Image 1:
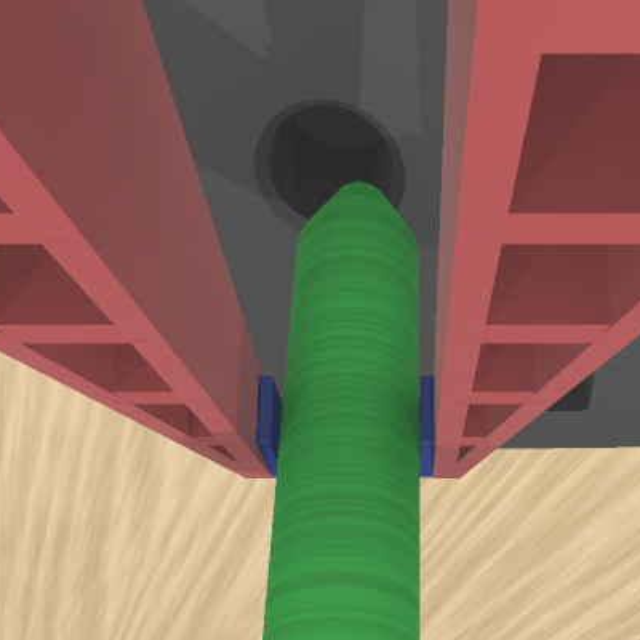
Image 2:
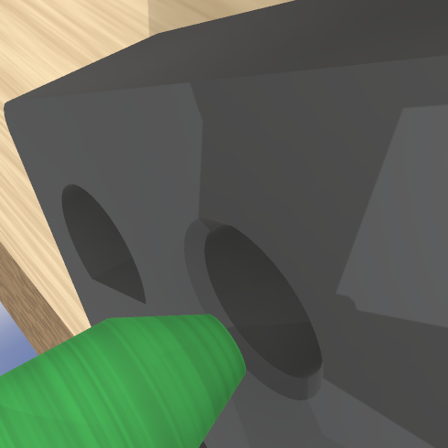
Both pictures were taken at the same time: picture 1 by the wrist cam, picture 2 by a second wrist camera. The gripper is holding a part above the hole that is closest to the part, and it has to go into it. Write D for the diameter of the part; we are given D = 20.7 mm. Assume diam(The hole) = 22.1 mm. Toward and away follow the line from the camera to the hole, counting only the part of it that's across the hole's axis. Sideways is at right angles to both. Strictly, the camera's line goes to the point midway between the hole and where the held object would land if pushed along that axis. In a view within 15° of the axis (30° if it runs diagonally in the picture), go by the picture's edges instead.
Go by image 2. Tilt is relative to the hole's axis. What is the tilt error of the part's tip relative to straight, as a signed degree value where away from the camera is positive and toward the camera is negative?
-5.9°
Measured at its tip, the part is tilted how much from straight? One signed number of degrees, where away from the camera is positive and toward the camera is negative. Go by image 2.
-5.9°
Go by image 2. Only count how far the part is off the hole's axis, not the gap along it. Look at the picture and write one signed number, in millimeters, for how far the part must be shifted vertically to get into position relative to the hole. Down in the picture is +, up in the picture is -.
-2.6 mm
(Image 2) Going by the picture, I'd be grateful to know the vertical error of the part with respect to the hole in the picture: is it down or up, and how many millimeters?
Down, 2.6 mm
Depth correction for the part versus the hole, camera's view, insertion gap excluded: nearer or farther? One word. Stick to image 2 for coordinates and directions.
nearer
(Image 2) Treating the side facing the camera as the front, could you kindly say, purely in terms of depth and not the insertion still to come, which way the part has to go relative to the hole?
Toward the front
